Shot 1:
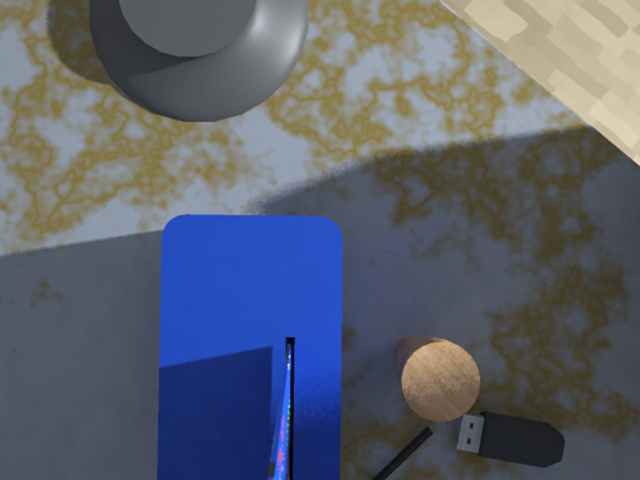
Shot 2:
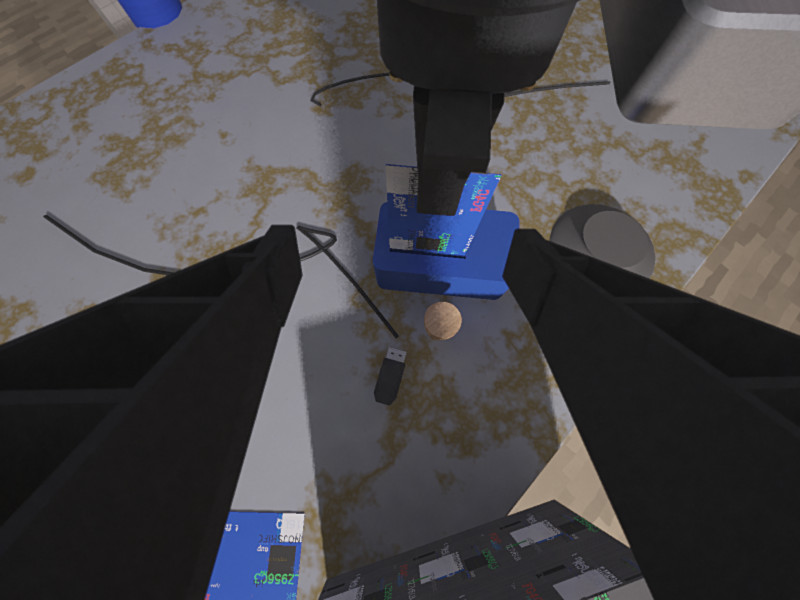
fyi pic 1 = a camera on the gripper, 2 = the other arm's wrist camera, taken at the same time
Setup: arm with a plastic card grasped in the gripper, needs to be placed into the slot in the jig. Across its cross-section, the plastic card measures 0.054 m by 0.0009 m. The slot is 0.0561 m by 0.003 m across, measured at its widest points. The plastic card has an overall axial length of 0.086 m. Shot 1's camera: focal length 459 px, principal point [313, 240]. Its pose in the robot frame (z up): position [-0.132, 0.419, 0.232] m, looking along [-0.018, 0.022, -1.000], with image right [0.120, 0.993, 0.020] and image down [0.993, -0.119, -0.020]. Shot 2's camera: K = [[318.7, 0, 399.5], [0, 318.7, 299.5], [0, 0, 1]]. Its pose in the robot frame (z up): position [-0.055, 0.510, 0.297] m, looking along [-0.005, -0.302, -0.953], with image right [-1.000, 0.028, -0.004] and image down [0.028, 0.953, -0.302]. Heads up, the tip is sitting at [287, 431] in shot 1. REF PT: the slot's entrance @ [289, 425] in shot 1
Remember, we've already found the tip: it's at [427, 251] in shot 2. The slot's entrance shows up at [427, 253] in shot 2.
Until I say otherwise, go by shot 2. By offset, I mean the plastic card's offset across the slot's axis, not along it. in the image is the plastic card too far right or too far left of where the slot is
too far left
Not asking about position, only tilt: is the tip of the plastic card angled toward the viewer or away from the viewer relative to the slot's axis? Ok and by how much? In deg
0°
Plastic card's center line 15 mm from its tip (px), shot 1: [286, 452]
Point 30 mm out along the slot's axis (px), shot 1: [284, 470]
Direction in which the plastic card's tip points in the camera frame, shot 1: [-0.03, 0.03, 1.00]
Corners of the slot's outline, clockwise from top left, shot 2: [389, 248], [466, 255], [466, 258], [389, 251]
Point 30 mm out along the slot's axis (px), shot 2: [431, 232]
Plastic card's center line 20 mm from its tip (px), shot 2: [429, 237]
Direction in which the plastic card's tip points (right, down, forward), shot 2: [-0.01, 0.29, 0.96]
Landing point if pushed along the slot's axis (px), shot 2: [426, 253]
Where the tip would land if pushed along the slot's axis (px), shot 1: [288, 427]
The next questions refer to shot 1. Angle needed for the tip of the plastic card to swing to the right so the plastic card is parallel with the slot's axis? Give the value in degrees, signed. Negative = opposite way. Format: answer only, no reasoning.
0
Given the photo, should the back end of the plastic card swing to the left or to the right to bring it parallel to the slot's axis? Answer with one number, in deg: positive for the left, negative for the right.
0
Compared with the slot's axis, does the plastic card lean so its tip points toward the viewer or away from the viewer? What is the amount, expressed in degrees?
1° away
